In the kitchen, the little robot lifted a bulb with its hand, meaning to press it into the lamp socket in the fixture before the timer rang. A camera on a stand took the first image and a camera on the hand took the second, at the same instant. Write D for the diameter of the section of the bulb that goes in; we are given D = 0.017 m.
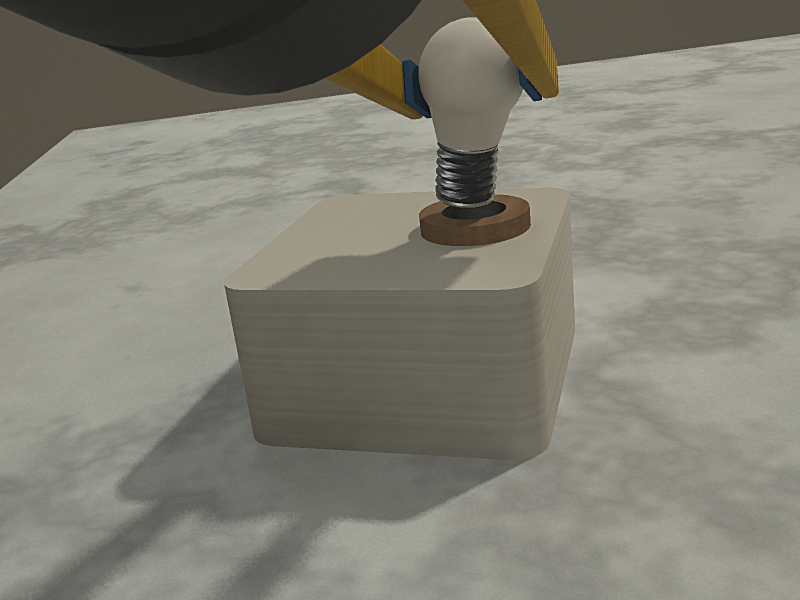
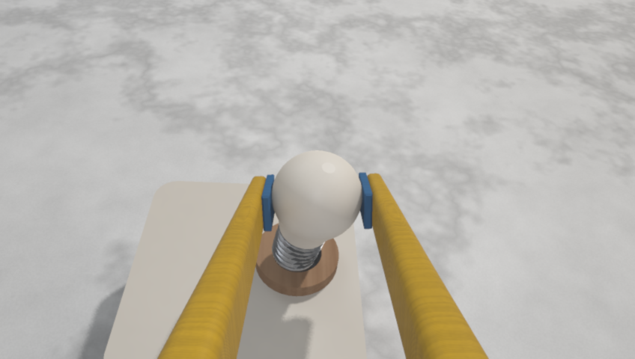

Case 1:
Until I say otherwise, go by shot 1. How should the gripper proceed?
Tilt the bulb's top 7 degrees left and 9 degrees farther from the camera, pivoting on its lower end. Shift the bulb 2.2 mm right and 3.3 mm farther from the camera. Then push it straight in.
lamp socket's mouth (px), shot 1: x=473, y=209
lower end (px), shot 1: x=464, y=196
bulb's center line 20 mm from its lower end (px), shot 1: x=468, y=128
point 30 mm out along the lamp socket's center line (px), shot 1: x=465, y=103
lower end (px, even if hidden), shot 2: x=293, y=251
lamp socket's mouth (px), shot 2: x=297, y=251
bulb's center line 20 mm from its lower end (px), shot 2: x=306, y=221
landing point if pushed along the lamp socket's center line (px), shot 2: x=293, y=259
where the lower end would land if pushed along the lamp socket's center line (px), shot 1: x=466, y=213
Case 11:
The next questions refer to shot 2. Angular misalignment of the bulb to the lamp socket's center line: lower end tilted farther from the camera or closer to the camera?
farther
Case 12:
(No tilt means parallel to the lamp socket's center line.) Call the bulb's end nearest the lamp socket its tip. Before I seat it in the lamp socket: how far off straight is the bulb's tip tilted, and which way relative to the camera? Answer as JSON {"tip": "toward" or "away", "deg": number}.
{"tip": "away", "deg": 7}
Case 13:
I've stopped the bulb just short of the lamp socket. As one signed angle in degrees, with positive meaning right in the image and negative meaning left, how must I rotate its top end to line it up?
-10°
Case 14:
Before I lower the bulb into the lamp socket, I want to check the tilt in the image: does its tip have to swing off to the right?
Yes
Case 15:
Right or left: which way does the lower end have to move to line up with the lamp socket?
right
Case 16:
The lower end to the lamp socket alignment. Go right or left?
right
